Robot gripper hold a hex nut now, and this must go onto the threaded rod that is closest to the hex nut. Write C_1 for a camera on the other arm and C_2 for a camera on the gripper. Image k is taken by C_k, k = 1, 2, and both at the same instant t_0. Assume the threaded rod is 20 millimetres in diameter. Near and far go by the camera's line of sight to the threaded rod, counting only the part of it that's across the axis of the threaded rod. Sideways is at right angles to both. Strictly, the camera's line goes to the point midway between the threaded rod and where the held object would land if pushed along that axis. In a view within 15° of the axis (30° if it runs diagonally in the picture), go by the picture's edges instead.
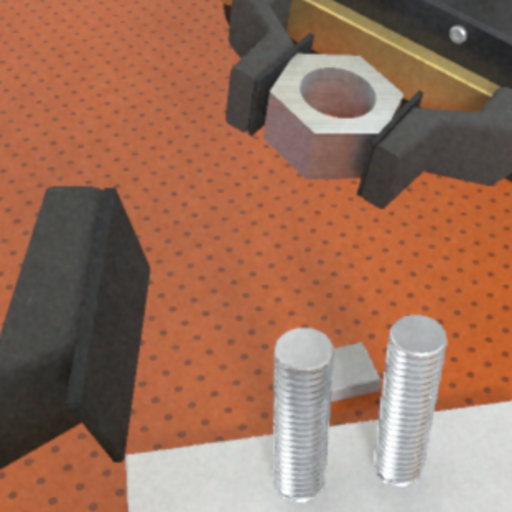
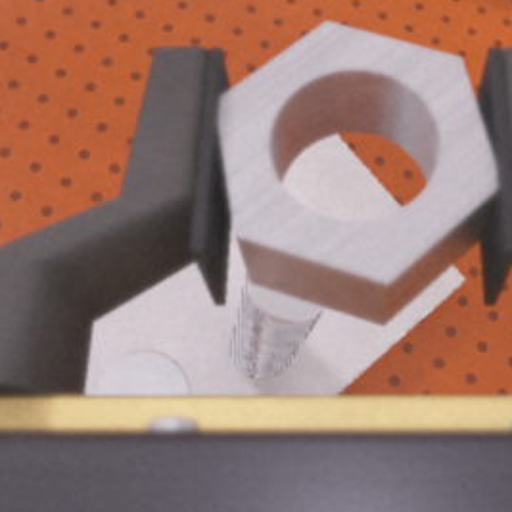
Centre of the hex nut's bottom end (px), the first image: [327, 139]
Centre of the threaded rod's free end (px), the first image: [304, 347]
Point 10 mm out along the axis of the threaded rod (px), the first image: [305, 326]
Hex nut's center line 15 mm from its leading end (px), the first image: [336, 98]
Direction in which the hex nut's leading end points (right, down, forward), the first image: [-0.21, 0.64, 0.74]
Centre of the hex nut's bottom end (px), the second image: [354, 198]
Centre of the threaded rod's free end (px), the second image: [291, 279]
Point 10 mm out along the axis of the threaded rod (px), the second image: [296, 266]
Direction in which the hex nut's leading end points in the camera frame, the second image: [0.00, 0.49, 0.87]
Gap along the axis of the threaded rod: 76.5 mm
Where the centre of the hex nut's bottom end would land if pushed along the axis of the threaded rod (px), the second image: [291, 322]
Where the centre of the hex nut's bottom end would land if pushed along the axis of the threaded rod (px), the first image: [317, 329]
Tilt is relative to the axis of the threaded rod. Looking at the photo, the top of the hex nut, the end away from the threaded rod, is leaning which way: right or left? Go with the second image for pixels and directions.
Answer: left
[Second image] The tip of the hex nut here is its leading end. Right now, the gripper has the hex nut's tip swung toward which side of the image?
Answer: Right
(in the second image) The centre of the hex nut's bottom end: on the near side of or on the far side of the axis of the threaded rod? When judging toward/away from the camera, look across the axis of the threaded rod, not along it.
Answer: Near side
